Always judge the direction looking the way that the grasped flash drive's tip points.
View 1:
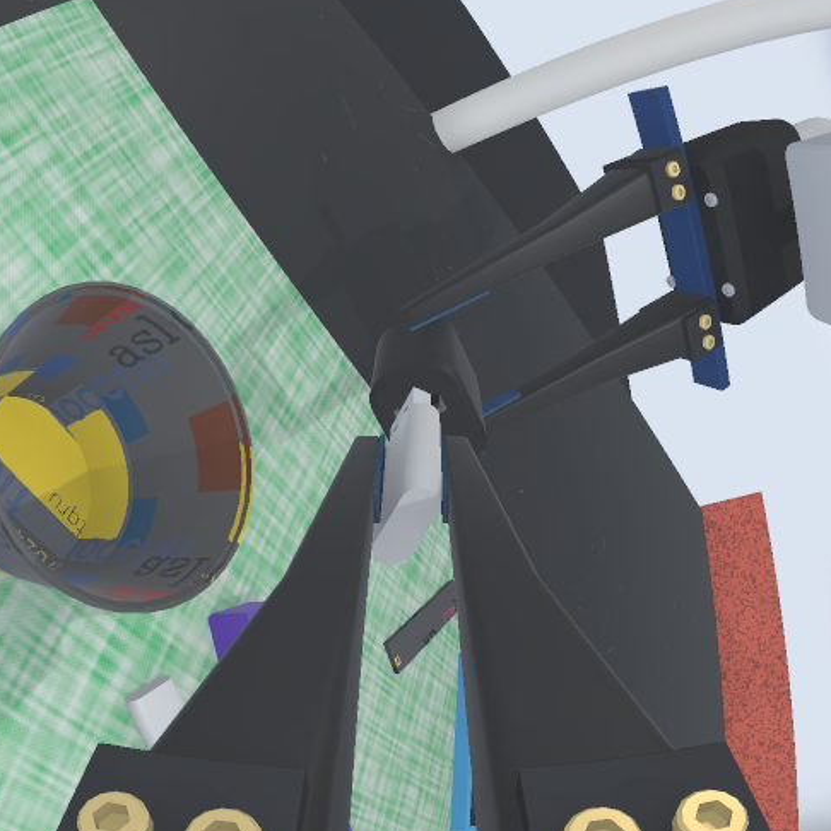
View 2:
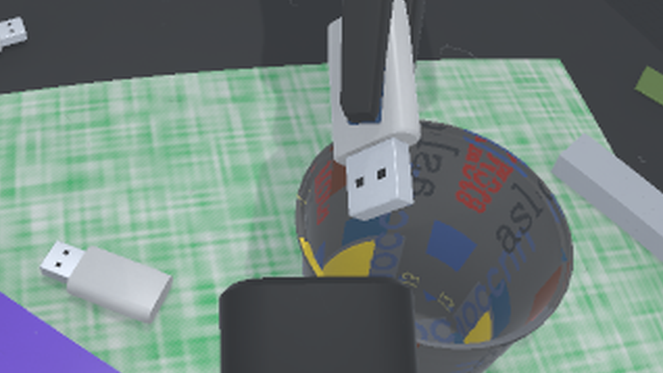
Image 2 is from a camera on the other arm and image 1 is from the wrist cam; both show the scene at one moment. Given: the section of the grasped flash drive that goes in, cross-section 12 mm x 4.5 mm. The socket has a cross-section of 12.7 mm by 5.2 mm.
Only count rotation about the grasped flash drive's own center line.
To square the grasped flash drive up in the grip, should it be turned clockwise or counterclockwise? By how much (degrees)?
26° counterclockwise
